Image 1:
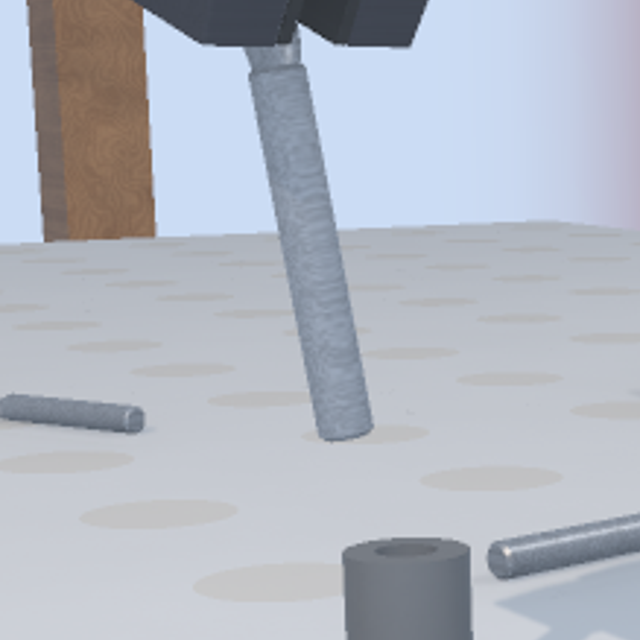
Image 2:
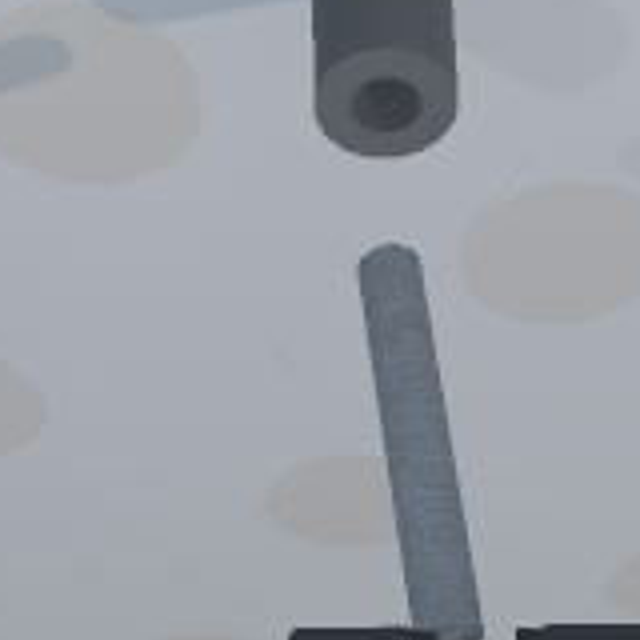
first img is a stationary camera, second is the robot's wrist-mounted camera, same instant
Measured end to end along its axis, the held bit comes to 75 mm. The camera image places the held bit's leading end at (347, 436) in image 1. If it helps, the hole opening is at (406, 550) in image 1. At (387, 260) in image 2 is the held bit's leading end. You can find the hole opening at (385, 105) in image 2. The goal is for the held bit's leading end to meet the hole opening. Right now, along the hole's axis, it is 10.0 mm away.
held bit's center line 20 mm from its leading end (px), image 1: (305, 220)
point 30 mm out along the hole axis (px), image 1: (393, 219)
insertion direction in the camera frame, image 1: [0.01, 0.98, 0.20]
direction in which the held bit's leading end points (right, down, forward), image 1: [0.14, 0.96, 0.25]
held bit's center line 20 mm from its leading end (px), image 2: (423, 478)
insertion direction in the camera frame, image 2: [-0.02, -0.88, 0.47]
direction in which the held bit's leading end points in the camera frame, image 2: [-0.13, -0.92, 0.38]
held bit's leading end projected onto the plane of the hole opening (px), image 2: (384, 167)
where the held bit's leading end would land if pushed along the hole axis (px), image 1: (351, 542)

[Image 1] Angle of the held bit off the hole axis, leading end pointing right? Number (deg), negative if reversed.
8

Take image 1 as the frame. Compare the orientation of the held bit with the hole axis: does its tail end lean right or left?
left

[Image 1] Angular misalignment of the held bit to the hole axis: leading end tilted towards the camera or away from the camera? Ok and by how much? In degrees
away, 1 deg

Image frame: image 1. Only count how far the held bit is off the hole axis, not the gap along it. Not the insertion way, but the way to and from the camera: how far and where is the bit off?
4.6 mm too far from the camera

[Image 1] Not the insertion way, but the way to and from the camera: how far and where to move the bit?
4.6 mm closer to the camera

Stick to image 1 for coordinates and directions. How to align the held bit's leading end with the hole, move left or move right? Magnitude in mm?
right, 4.9 mm

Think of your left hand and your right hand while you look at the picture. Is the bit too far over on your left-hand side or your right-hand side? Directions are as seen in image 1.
It's too far over on the left-hand side.

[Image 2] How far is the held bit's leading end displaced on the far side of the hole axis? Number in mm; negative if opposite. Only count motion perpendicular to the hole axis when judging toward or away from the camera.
6.7

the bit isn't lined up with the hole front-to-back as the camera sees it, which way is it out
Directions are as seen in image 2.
back, away from the camera
